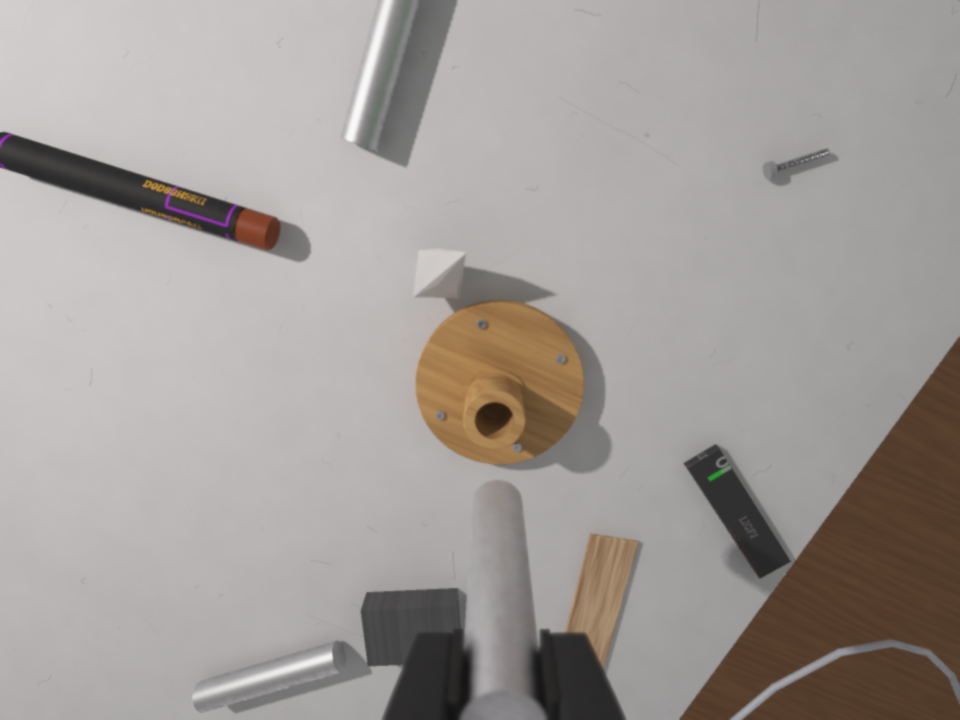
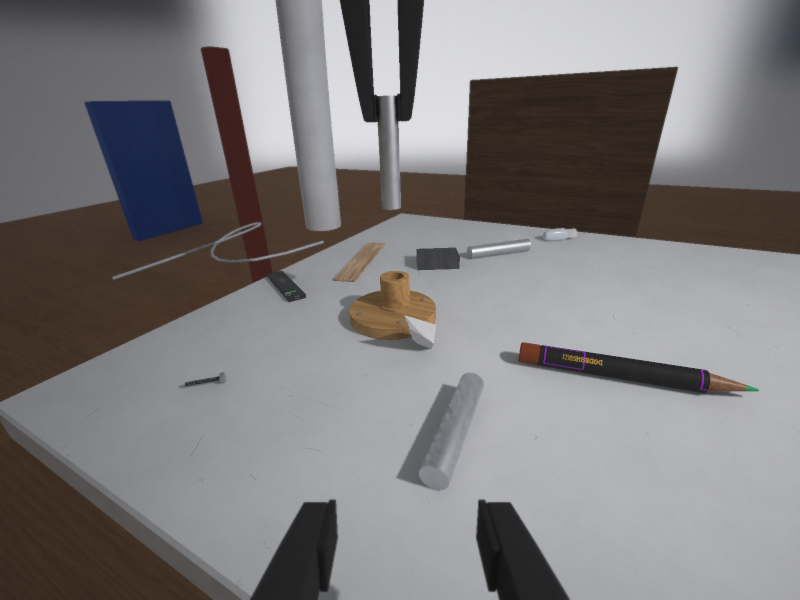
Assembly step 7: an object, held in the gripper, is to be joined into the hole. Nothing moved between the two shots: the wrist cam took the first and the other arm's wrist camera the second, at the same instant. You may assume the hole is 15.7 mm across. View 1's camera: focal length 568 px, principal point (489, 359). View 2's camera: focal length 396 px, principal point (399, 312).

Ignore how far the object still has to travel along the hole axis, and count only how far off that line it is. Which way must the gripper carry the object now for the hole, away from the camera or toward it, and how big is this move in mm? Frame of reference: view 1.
Toward the camera, 4.8 mm.
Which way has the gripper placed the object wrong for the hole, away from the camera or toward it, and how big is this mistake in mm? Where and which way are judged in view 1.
Away from the camera, 4.8 mm.
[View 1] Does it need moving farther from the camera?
No.
